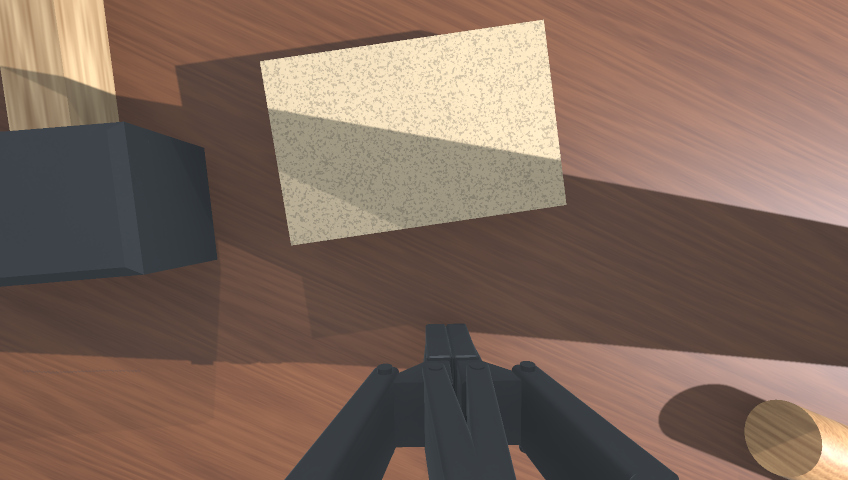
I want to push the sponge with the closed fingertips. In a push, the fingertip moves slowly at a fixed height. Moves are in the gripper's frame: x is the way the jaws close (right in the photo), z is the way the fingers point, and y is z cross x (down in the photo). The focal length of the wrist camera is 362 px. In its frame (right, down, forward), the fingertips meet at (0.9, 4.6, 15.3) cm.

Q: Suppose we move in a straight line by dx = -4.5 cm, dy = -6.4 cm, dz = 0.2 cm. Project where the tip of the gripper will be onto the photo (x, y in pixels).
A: (334, 199)

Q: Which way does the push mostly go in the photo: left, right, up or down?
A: up

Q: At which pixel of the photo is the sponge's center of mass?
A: (416, 142)

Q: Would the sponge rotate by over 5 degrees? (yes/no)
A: yes

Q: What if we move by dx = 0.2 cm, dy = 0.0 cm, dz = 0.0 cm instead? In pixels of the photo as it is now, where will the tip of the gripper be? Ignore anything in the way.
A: (451, 349)
